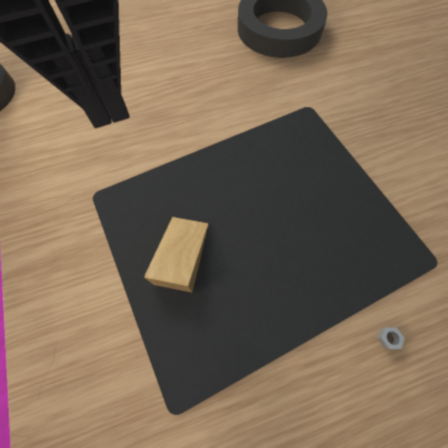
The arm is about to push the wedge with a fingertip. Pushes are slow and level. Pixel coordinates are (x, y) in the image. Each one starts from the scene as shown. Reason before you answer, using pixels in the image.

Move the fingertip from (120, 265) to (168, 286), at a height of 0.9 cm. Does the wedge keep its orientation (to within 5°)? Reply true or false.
Center of mass: (177, 259)
Looking along the push, its line passes 2.4 cm right of the center of mass.
Pushing on the right turns it counterclockwise.
Answer: false

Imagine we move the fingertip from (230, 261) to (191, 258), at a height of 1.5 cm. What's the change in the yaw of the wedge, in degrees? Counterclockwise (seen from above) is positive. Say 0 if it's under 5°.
Center of mass: (177, 259)
The line of the push goes through the center of mass.
That leaves almost no lever to turn it.
Answer: 0

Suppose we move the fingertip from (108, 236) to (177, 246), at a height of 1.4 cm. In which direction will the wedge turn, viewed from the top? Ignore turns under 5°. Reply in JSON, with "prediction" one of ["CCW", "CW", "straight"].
Center of mass: (177, 259)
Looking along the push, its line passes 1.1 cm left of the center of mass.
Pushing on the left turns it clockwise.
Answer: {"prediction": "CW"}

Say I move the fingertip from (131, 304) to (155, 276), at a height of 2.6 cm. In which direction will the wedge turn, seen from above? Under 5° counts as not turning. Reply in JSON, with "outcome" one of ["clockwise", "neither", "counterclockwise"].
Center of mass: (177, 259)
The line of the push goes through the center of mass.
That leaves almost no lever to turn it.
Answer: {"outcome": "neither"}
